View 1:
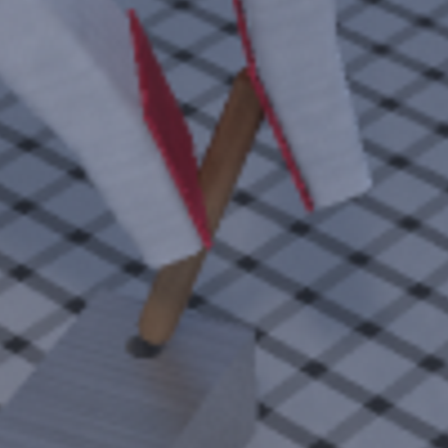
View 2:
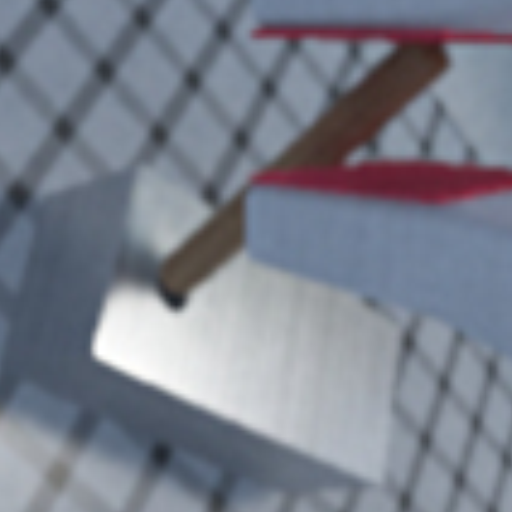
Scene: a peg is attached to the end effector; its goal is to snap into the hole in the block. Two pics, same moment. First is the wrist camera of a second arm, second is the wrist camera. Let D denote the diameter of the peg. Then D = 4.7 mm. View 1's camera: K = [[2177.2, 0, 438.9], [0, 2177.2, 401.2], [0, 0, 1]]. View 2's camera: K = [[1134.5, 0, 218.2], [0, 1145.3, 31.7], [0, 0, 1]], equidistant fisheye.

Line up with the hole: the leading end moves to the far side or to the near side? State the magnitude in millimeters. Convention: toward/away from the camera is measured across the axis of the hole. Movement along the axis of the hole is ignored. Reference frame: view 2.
1 mm to the far side
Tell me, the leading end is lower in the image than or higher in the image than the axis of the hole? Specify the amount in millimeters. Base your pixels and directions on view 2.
1 mm higher
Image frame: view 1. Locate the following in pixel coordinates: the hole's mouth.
(145, 345)
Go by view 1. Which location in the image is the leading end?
(151, 339)
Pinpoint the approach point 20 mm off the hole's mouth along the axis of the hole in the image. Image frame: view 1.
(135, 214)
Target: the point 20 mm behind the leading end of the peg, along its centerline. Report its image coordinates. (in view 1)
(202, 213)
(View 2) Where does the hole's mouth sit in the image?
(174, 289)
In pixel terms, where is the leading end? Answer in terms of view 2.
(169, 282)
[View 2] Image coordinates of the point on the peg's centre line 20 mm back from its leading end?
(291, 175)
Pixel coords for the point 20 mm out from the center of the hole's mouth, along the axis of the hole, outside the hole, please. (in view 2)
(321, 255)
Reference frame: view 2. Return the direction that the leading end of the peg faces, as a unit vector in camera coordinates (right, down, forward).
[-0.60, 0.62, 0.50]
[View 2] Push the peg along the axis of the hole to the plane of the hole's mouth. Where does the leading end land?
(167, 283)
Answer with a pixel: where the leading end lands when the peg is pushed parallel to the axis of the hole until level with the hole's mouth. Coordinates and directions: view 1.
(151, 341)
